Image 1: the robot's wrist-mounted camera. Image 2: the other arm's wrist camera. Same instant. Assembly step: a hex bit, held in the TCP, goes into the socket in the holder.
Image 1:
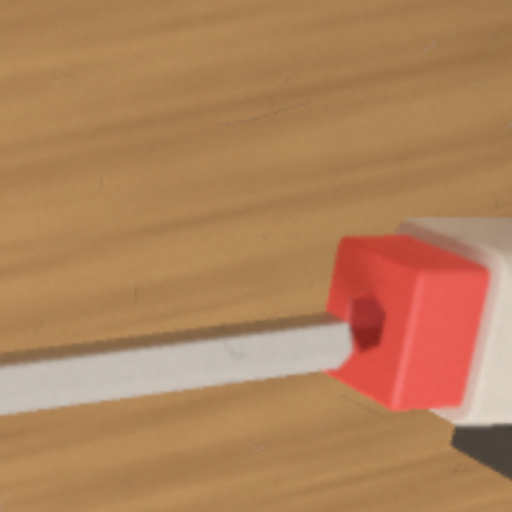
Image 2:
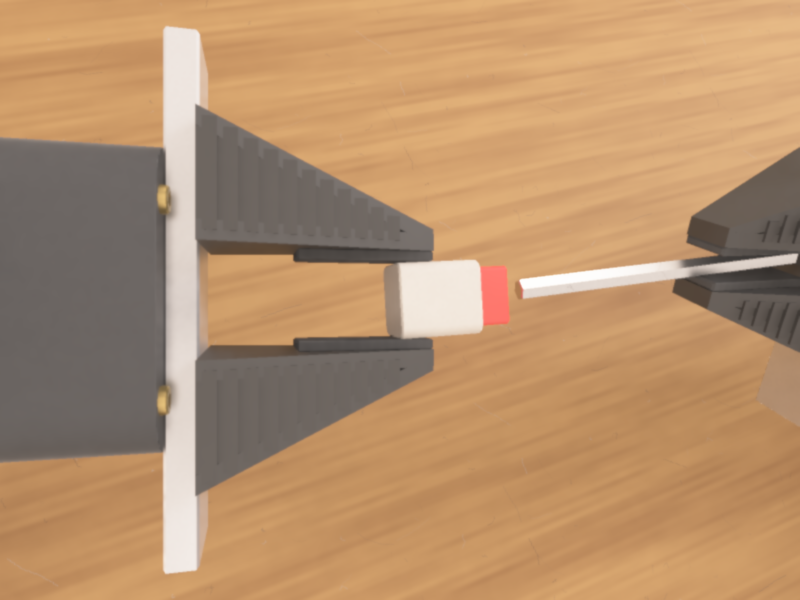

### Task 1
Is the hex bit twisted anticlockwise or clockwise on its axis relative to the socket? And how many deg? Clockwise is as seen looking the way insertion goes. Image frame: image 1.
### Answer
24° anticlockwise
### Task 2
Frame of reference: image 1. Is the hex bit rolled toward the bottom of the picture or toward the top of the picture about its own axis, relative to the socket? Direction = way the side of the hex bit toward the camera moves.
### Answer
Up
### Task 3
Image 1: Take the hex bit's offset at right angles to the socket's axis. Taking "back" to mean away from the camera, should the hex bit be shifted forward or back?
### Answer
back
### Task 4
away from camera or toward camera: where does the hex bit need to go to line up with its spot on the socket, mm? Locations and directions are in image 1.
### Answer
away from camera, 1.7 mm
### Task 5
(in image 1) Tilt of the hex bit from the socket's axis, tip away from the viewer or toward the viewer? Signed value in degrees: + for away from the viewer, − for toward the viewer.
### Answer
3
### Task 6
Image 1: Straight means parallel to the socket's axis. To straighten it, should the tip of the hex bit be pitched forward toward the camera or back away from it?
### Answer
The tip should be pitched forward toward the camera.
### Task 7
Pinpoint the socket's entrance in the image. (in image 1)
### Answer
(364, 321)
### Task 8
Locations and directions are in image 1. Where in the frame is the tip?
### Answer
(337, 339)
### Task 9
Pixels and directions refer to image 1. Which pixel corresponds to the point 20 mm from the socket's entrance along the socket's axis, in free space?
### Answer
(153, 326)
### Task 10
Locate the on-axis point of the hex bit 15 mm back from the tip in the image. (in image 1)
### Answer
(181, 359)
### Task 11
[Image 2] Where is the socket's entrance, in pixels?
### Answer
(497, 294)
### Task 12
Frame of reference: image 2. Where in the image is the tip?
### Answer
(518, 290)
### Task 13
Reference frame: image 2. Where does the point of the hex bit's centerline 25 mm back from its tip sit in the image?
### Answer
(621, 276)
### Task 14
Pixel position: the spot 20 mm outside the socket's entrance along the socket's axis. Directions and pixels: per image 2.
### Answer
(577, 290)
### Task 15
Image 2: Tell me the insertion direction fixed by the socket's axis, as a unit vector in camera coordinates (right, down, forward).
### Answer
[-0.97, 0.06, -0.25]
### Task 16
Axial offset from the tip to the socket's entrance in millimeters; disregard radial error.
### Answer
4.0 mm
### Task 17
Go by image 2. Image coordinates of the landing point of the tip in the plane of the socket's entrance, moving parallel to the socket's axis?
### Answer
(501, 291)
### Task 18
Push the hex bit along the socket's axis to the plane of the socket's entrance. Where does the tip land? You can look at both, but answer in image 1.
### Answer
(377, 338)
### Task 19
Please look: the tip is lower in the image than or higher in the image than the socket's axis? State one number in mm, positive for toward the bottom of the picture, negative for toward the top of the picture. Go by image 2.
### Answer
-0.8
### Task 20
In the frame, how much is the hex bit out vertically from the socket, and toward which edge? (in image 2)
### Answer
0.8 mm, toward the top edge
